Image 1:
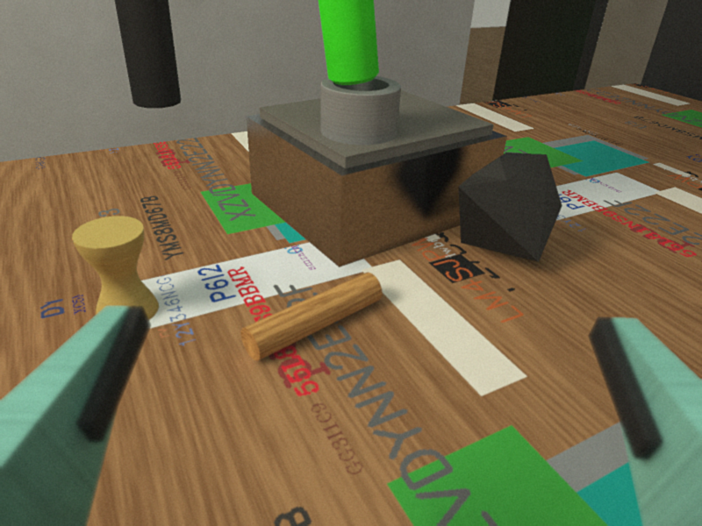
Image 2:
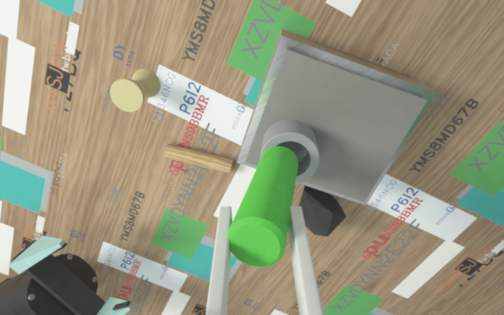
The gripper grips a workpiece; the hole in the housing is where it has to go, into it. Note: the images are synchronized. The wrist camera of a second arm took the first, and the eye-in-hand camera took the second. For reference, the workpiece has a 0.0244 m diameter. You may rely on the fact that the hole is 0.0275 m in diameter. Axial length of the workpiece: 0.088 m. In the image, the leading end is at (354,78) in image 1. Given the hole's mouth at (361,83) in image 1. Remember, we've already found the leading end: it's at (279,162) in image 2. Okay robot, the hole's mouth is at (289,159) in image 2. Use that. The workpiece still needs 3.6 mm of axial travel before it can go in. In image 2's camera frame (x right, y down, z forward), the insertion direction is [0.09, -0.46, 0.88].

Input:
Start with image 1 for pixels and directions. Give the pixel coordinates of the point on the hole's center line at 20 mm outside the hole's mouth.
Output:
(363,40)

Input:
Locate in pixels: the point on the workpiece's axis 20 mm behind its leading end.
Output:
(349,34)

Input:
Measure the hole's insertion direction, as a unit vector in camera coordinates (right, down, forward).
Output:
[-0.04, 0.84, 0.54]

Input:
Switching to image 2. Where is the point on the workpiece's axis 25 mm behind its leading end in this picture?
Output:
(274,178)

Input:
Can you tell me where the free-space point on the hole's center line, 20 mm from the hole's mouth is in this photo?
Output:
(290,175)

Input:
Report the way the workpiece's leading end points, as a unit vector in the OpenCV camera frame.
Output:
[0.19, -0.36, 0.91]

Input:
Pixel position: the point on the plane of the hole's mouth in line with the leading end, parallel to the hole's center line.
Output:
(279,160)

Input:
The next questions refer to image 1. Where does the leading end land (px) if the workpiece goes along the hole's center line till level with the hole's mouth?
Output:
(353,86)

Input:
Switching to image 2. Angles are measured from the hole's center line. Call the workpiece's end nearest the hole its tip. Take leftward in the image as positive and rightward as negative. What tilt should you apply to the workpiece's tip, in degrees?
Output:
6°

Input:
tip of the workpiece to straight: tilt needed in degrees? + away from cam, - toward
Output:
-6°
